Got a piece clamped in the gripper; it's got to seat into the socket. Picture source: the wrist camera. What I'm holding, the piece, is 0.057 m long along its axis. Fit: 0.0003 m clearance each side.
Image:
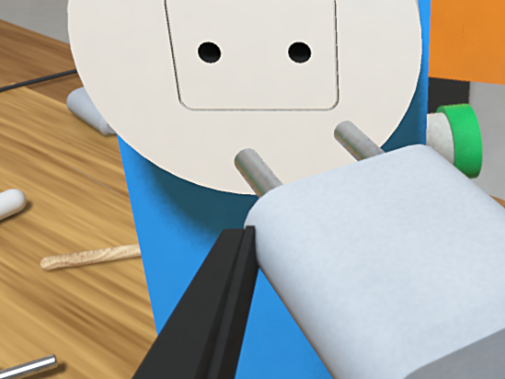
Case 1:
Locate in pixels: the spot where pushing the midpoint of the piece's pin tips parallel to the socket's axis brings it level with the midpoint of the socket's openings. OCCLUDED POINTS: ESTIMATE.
(310, 69)

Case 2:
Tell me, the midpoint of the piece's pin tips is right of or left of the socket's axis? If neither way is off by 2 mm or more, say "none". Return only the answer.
Right

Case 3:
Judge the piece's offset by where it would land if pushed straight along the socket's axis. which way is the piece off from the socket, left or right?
right

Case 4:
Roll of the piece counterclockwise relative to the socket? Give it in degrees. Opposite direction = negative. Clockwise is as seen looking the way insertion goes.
0

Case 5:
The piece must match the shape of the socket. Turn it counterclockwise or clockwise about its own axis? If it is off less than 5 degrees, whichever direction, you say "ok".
ok

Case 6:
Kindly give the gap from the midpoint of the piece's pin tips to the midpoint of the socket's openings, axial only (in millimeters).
31.1 mm

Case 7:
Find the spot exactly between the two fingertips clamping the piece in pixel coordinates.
(412, 245)

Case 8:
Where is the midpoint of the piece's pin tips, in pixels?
(295, 143)

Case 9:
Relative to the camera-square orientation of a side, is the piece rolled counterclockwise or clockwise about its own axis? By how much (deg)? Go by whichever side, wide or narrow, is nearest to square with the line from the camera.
Clockwise, 32 degrees

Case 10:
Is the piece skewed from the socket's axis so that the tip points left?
Yes

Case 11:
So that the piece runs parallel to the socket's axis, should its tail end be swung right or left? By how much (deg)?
Left, 29 degrees

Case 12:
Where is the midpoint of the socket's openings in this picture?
(254, 52)

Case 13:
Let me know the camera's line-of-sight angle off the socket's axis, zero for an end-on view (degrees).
26 degrees

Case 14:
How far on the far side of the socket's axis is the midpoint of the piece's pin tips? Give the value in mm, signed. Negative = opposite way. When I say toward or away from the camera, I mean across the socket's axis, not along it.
0.2

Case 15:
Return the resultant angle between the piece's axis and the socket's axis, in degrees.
30 degrees
